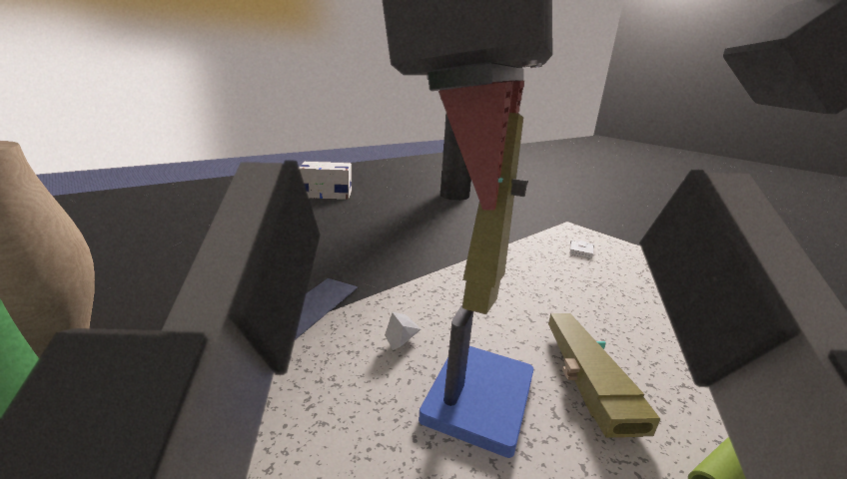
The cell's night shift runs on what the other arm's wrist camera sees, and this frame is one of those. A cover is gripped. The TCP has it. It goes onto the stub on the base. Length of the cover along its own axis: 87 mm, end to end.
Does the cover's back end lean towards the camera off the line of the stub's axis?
No
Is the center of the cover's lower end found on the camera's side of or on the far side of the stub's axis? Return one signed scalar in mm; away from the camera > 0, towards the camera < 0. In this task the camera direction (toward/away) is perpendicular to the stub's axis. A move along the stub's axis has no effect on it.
8.0
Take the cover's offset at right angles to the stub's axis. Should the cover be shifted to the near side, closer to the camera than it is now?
Yes
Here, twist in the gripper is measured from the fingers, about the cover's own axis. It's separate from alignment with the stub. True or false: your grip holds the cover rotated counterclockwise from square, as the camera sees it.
False
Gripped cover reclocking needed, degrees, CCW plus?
+5°
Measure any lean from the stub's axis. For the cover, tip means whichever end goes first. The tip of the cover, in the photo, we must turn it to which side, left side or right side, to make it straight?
right
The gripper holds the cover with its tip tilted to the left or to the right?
The tip is tilted to the left.
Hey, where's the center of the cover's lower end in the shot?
[480, 303]
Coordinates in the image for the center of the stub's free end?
[463, 315]
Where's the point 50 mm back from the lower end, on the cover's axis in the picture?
[497, 199]
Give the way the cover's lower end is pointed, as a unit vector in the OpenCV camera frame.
[-0.12, 0.97, 0.23]
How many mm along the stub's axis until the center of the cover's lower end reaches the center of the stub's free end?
2.6 mm
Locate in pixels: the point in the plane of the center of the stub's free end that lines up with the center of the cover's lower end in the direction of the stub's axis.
[479, 308]
